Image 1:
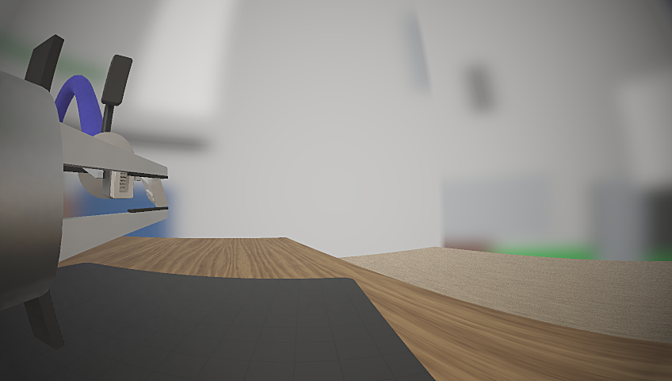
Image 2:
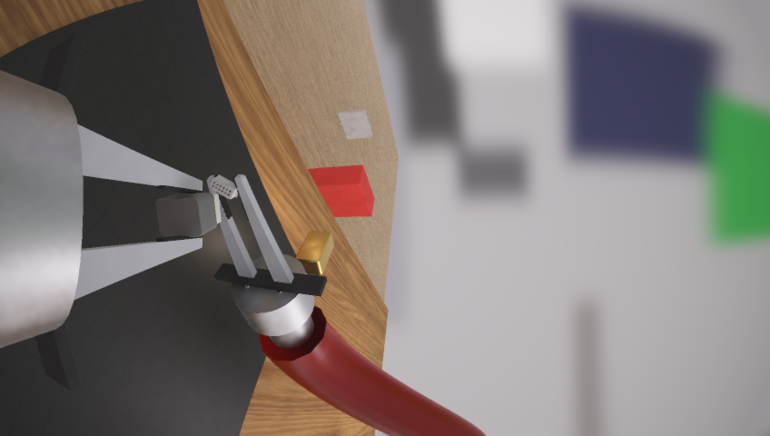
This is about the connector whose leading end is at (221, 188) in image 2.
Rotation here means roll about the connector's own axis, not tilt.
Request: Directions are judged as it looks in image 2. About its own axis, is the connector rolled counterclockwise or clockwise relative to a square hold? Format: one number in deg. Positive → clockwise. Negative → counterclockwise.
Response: +30.6
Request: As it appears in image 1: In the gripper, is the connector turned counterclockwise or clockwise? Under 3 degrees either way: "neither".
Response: Counterclockwise
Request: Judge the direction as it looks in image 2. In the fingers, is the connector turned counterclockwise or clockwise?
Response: Clockwise
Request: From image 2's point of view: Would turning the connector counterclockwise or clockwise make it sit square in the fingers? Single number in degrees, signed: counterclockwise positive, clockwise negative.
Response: +30.6
